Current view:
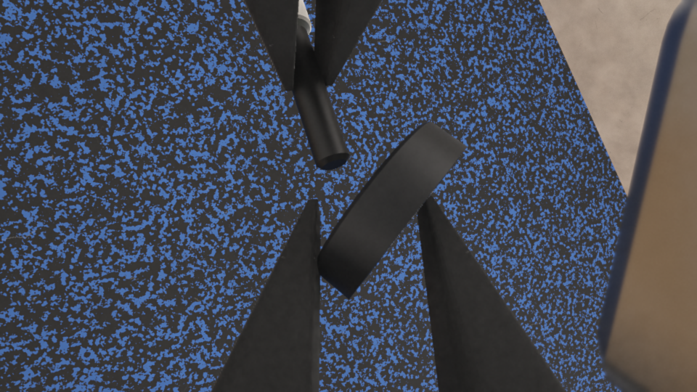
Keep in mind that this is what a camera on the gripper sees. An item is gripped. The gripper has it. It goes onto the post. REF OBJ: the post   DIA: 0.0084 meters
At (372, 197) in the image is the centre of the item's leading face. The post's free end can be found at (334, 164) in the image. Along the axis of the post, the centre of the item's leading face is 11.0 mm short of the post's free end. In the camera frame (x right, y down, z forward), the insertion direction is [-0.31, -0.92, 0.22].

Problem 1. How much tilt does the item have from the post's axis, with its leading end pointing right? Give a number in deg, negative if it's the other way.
-33.1

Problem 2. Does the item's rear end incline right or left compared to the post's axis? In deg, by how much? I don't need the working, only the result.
Right, 33.1°

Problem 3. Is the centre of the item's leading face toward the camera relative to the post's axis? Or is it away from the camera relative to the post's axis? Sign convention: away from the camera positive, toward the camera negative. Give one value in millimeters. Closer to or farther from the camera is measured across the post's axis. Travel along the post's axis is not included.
-3
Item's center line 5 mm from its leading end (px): (390, 210)
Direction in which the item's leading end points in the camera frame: [-0.78, -0.60, 0.17]
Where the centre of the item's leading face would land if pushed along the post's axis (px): (357, 153)
